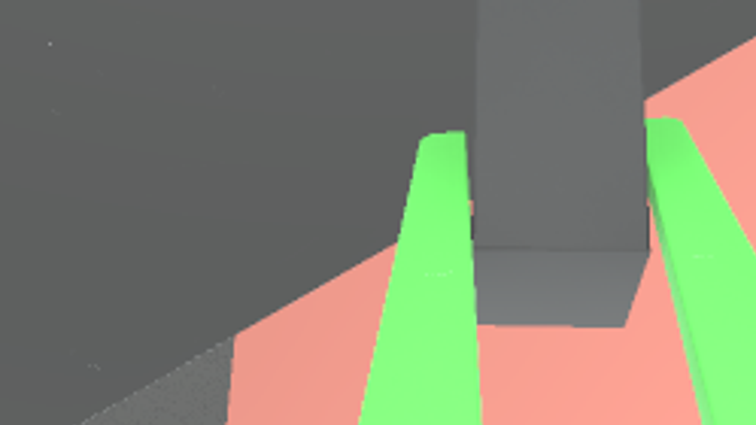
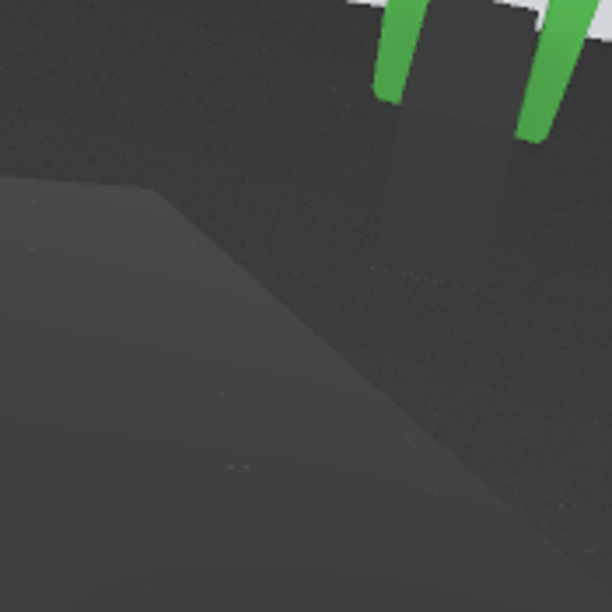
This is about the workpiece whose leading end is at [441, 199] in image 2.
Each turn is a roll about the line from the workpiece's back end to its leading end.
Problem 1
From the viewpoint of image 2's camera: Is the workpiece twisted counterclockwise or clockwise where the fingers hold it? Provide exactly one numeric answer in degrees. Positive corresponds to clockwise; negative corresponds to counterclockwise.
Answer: -5
